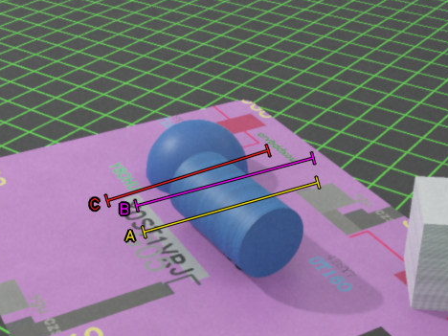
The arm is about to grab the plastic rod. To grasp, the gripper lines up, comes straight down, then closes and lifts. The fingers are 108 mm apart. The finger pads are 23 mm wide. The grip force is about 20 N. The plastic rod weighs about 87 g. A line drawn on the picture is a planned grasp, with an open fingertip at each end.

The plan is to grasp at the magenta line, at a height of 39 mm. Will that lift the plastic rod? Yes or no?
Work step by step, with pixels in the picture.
Open fingertips: (136, 205) and (313, 158)
Way in: clear.
The fingers overlap it by 2 mm from their tips.
They meet a corner or a slope.
That's too steep for friction to hold.
Answer: No
